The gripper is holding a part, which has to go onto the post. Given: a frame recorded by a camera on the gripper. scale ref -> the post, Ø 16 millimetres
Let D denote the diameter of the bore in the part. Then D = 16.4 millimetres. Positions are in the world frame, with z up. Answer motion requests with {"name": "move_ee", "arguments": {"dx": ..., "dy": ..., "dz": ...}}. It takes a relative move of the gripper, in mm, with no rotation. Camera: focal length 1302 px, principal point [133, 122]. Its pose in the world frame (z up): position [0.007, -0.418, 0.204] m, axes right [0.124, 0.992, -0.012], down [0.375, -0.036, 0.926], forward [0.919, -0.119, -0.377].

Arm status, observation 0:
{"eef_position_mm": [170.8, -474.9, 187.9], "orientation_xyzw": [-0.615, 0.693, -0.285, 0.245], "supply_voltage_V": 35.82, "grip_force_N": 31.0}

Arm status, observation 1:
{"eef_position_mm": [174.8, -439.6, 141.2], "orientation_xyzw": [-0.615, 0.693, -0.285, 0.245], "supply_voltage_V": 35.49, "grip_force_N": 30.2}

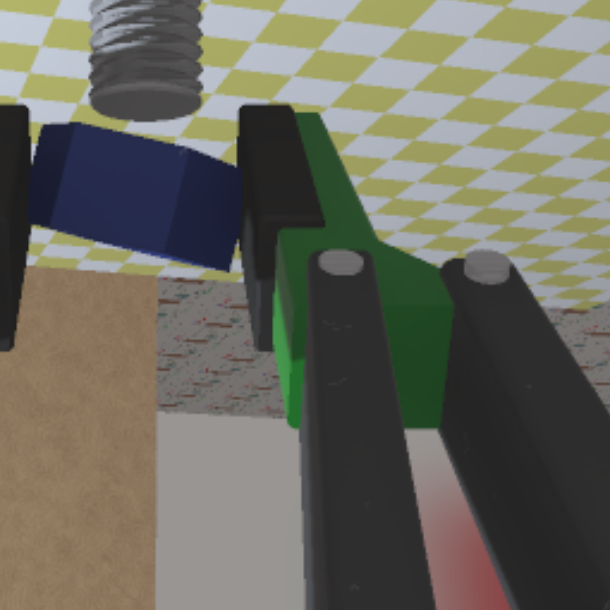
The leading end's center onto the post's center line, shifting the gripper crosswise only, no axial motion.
{"name": "move_ee", "arguments": {"dx": 0.2, "dy": 0.0, "dz": 0.0}}
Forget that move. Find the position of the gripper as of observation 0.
[170.8, -474.9, 187.9]
